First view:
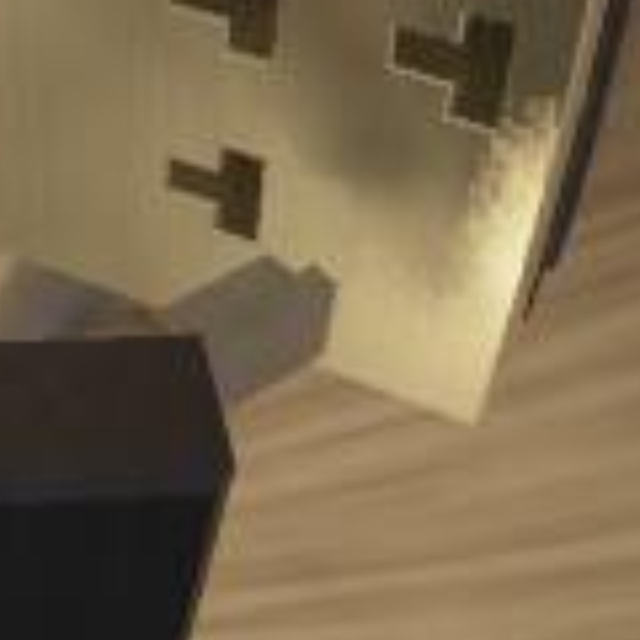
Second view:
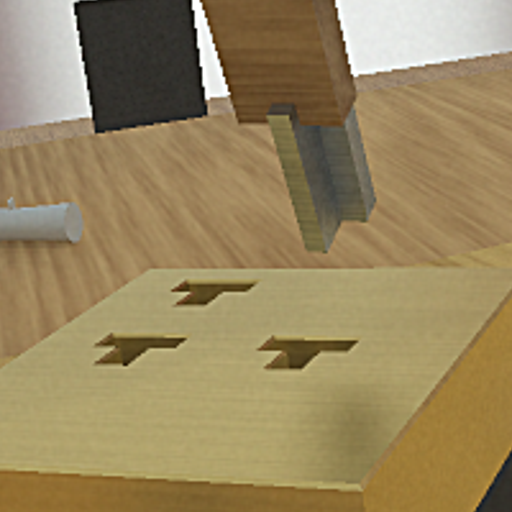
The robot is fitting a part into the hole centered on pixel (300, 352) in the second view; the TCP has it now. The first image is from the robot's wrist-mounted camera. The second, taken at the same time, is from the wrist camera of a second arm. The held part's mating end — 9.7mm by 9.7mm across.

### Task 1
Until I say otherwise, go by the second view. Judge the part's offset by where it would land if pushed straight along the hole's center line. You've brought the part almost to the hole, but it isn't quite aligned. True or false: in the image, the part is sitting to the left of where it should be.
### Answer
False
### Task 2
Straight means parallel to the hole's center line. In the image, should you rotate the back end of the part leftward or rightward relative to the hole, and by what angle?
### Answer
Rightward, 8°
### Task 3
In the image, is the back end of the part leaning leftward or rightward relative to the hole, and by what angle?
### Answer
Leftward, 8°
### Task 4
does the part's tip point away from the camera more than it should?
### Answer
yes
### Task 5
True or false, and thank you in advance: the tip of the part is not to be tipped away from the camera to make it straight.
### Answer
True
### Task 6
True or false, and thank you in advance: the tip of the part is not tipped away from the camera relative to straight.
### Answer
False
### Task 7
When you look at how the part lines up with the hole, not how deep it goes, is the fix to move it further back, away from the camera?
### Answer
No
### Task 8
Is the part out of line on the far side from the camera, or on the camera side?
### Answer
On the far side from the camera, 13.8 mm.
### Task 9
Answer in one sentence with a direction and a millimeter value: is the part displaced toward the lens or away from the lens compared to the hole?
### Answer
It is displaced 13.8 mm away from the lens.
